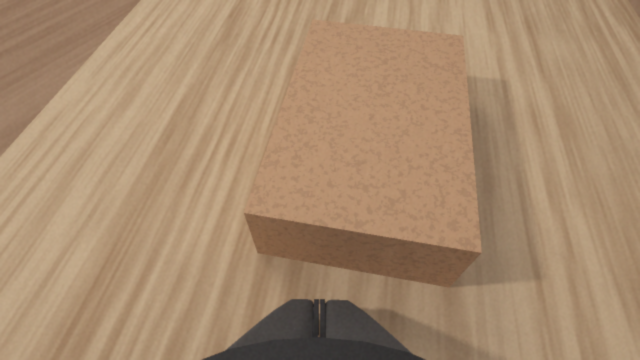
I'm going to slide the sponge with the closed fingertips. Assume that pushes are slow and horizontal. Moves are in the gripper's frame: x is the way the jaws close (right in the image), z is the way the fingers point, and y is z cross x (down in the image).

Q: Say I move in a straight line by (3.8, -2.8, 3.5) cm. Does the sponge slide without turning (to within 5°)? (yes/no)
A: no
